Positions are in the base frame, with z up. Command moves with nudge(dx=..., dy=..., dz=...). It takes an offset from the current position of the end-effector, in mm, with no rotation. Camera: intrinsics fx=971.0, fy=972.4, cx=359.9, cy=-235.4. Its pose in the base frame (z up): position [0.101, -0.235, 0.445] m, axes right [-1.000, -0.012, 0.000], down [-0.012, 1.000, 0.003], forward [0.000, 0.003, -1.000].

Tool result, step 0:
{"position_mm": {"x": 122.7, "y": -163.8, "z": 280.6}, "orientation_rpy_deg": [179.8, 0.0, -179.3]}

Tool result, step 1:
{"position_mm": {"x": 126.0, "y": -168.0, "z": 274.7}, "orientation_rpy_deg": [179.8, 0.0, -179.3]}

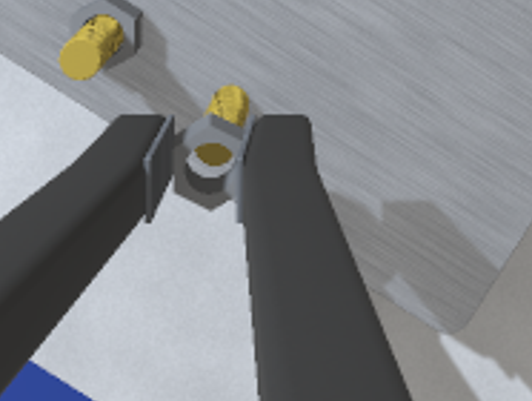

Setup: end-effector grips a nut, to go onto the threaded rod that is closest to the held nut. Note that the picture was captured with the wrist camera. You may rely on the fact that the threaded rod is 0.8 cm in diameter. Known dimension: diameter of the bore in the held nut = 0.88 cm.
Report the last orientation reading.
[179.8, 0.0, -179.3]

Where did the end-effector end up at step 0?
{"x": 122.7, "y": -163.8, "z": 280.6}

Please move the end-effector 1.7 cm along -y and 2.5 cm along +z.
nudge(dx=0.0, dy=-17.0, dz=25.0)

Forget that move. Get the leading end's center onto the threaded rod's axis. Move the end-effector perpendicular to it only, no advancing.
nudge(dx=0.0, dy=0.3, dz=0.0)
